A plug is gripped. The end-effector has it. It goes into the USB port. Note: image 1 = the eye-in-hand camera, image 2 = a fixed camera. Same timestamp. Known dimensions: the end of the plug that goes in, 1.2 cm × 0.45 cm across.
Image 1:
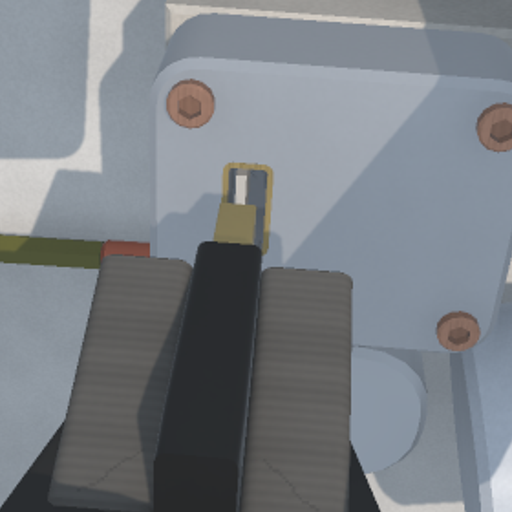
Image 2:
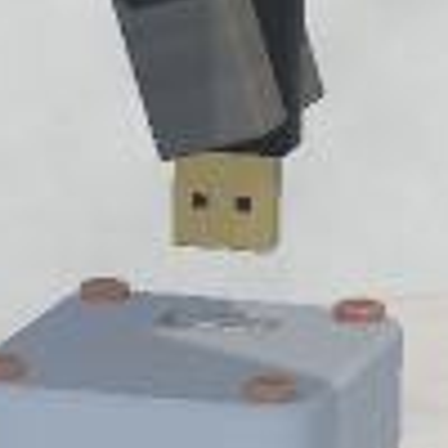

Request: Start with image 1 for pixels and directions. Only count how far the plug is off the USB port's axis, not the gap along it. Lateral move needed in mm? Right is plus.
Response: 0.6 mm

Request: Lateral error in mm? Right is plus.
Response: -0.6 mm

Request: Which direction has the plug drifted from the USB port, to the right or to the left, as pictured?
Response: It has drifted to the left.
